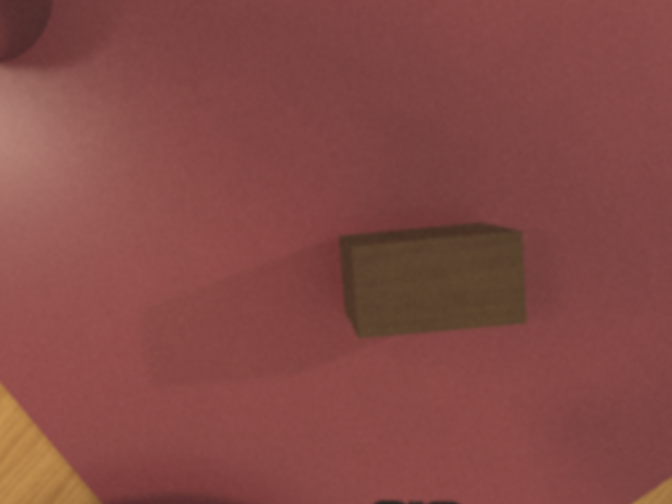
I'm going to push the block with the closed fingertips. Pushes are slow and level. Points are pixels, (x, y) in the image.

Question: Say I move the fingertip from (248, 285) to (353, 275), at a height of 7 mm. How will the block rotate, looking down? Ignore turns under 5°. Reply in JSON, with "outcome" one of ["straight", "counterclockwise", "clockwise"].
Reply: {"outcome": "straight"}
